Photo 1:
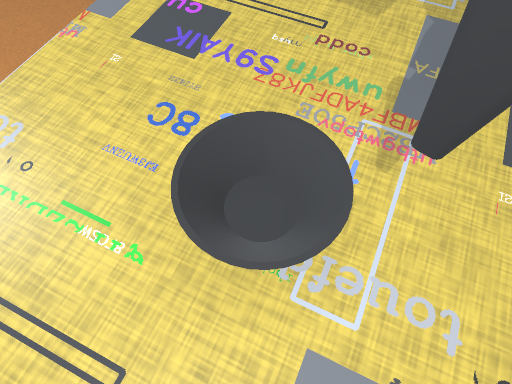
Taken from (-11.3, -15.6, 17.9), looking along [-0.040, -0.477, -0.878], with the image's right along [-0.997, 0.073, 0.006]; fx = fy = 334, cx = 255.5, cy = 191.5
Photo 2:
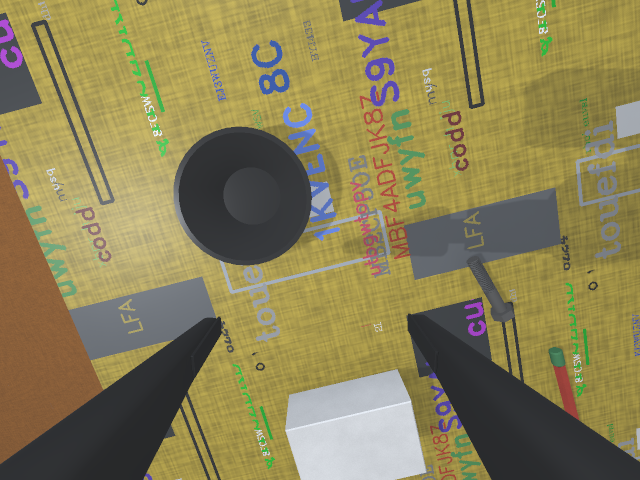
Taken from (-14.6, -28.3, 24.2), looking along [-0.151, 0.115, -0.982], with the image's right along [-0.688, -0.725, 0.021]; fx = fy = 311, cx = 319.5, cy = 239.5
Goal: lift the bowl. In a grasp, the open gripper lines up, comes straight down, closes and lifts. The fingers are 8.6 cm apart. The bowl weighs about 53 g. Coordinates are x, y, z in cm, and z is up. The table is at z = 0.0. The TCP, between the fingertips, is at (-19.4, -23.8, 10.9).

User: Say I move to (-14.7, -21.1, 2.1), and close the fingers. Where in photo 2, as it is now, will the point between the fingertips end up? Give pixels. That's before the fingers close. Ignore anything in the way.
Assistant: (242, 249)

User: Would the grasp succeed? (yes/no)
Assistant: no
